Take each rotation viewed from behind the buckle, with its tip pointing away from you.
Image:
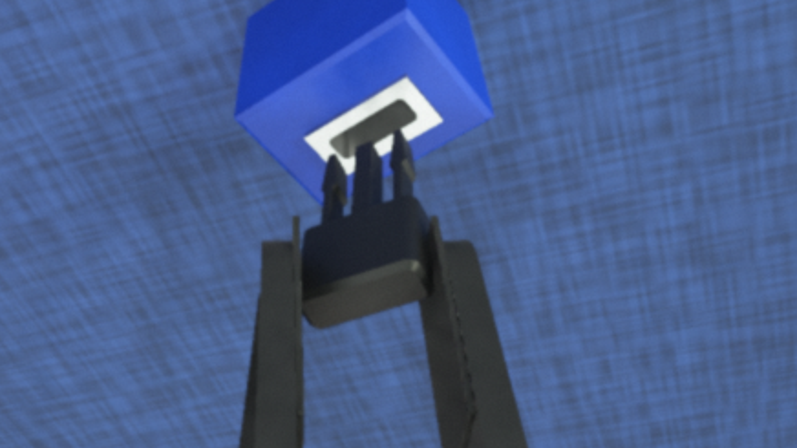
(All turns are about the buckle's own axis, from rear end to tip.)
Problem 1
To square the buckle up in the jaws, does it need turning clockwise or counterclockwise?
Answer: clockwise
